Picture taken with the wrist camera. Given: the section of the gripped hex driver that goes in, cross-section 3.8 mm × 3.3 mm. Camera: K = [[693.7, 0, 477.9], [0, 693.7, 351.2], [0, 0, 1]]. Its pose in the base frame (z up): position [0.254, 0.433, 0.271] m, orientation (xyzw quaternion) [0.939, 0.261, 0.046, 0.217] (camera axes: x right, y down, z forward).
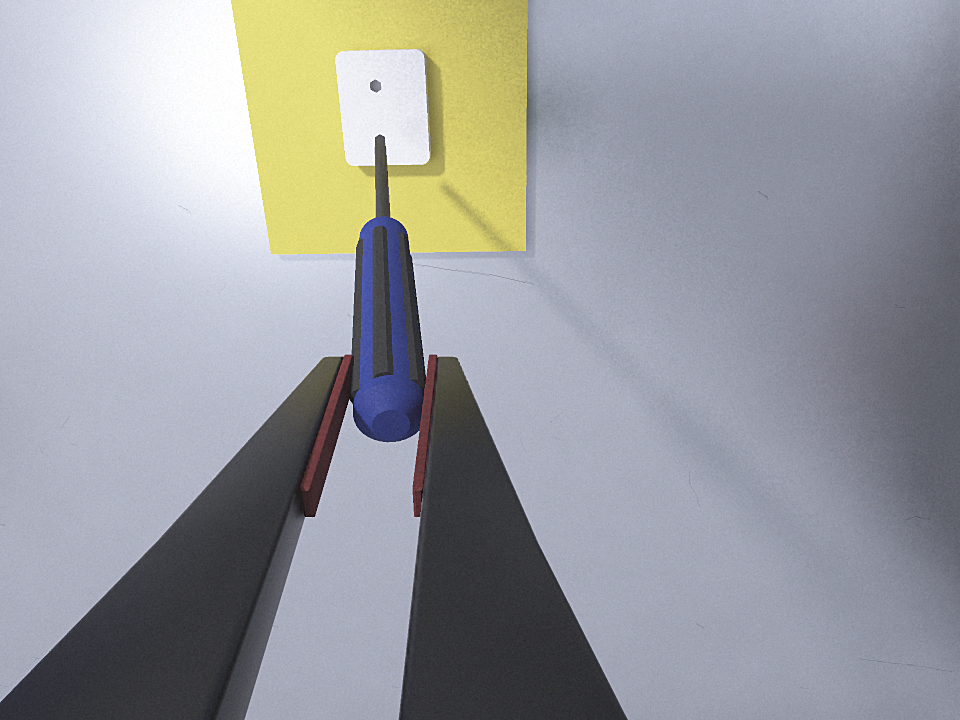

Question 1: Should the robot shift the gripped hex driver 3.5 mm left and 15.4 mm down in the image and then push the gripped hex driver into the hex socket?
Not yet. That move goes the wrong way. Tilt the gripped hex driver's rear end 9 degrees left and 7 degrees up in the image, pivoting on its tip. Move the gripped hex driver 3.5 mm left and 15.4 mm up in the image. Then guide it straight in.

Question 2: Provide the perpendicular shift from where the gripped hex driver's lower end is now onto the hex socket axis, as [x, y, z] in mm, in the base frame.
[-10.9, 11.5, 0.0]

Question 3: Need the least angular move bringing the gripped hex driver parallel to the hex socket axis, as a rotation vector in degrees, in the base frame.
[-1, -11, 0]

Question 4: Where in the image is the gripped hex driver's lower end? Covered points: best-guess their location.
[380, 139]

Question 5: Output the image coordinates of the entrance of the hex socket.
[375, 86]

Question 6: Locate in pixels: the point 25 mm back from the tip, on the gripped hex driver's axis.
[381, 162]

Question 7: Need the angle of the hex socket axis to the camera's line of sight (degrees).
10

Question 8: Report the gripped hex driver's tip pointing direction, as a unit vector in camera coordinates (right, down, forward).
[-0.13, -0.54, 0.83]

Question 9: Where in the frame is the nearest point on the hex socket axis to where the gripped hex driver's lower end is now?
[366, 90]

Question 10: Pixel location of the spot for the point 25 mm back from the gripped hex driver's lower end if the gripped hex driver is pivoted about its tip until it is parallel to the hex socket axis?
[367, 152]

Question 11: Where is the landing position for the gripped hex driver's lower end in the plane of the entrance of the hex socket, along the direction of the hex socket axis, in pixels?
[387, 131]

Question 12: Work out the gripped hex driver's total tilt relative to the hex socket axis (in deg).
11
